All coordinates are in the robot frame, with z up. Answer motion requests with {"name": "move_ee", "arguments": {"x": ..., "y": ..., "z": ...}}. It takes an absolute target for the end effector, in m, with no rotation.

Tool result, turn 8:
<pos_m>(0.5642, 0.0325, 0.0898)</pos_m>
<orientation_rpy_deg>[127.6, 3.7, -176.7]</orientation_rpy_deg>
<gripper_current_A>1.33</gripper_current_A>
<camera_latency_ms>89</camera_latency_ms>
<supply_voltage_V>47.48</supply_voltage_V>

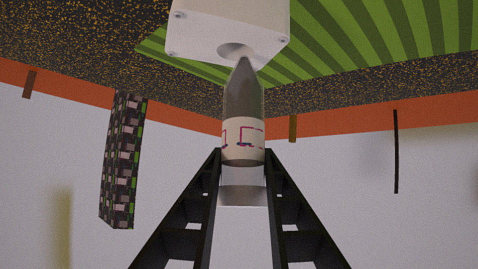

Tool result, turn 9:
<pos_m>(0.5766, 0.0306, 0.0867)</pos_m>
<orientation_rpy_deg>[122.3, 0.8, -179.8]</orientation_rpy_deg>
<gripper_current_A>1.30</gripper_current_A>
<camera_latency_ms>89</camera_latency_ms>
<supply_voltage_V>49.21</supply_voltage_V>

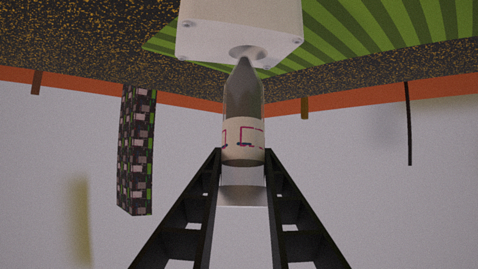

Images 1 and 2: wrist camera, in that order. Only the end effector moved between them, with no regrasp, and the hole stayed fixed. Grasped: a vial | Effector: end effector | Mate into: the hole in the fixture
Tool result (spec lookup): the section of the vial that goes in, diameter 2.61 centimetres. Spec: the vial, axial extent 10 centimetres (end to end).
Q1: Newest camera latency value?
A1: 89 ms
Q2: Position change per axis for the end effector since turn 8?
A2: (0.0124, -0.0019, -0.0031)
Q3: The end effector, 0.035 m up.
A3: {"name": "move_ee", "arguments": {"x": 0.5766, "y": 0.0306, "z": 0.1217}}
